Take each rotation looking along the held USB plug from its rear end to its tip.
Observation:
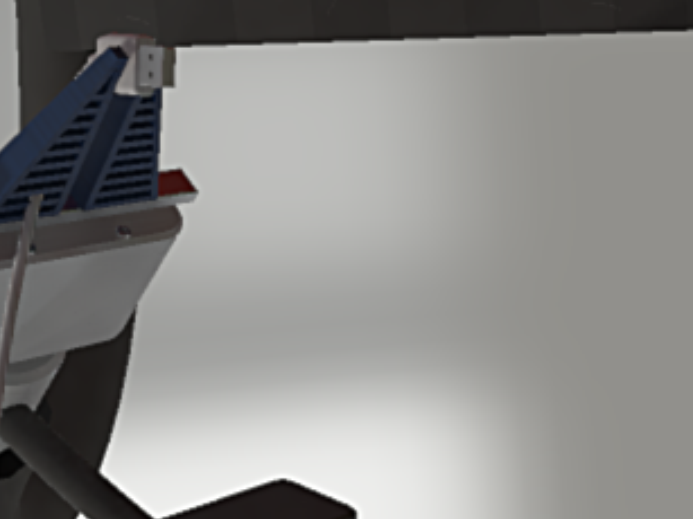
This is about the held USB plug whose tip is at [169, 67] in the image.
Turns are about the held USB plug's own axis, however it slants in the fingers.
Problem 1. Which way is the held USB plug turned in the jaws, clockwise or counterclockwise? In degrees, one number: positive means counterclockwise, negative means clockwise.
8.6
